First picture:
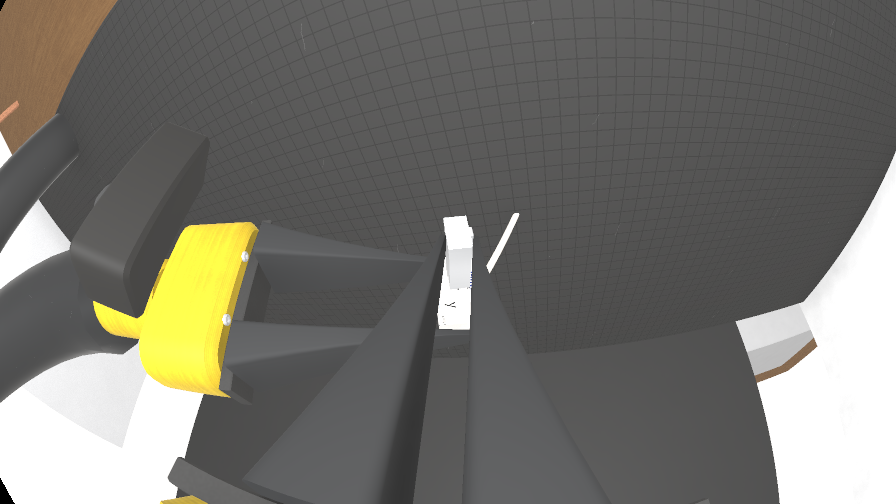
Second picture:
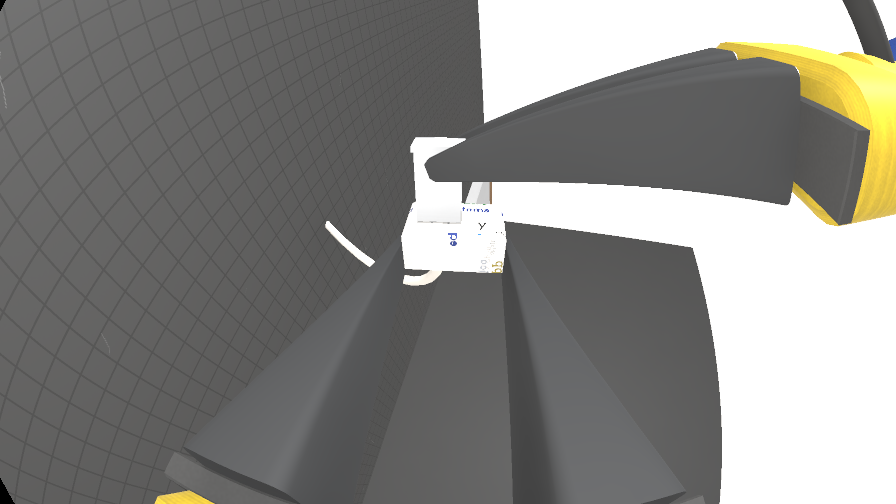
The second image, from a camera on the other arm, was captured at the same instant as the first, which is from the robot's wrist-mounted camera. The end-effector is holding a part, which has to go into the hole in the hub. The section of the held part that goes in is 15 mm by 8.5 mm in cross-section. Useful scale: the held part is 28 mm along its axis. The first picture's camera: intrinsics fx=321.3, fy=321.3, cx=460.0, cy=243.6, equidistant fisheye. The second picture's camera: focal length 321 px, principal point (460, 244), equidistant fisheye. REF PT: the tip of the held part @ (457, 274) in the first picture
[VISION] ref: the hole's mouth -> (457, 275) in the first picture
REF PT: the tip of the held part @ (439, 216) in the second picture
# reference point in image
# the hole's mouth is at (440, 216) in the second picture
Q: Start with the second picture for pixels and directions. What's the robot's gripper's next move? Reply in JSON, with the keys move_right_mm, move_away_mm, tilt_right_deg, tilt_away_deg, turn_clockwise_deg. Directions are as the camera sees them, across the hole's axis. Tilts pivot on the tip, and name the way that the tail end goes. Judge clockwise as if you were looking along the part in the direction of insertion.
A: {"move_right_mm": 0.1, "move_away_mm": -0.2, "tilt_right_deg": 0, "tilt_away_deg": 0, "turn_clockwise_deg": 0}
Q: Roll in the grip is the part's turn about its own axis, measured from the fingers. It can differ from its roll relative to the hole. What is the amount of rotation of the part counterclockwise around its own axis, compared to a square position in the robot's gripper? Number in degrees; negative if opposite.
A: 11
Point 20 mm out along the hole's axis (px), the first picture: (457, 245)
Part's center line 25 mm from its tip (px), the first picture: (457, 236)
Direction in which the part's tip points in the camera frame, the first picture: [-0.01, 0.66, 0.75]
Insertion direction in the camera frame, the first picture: [-0.01, 0.66, 0.75]
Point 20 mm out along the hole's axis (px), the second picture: (439, 164)
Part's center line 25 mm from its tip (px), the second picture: (438, 149)
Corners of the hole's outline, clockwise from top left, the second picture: (420, 209), (462, 211), (461, 224), (416, 222)
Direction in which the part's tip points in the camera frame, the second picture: [-0.02, 0.80, 0.60]
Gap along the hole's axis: 0.0002 m
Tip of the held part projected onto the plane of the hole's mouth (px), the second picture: (439, 216)
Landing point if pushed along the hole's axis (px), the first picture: (457, 274)
